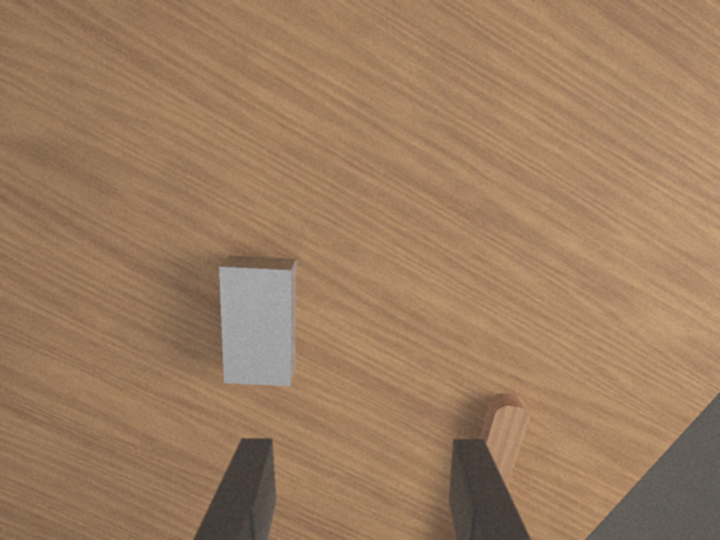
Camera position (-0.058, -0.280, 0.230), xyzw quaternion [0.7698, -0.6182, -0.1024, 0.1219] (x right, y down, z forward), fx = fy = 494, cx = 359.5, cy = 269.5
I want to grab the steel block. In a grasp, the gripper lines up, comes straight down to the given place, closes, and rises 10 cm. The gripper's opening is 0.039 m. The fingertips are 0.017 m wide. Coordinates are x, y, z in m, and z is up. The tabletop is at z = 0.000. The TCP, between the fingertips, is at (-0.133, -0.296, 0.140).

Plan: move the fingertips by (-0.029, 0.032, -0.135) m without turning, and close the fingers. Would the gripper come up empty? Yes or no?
Yes

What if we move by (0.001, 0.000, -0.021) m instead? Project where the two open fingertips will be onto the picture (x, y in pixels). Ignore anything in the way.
(289, 410) and (437, 410)

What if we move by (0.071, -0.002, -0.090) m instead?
(357, 129) and (468, 129)

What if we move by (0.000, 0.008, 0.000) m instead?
(240, 463) and (417, 464)

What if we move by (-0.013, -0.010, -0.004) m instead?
(310, 511) and (474, 512)
